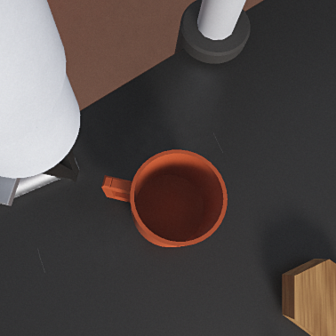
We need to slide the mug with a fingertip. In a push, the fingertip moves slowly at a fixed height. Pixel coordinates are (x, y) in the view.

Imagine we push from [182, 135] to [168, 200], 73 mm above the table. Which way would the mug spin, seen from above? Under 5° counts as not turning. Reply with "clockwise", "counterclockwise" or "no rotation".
no rotation
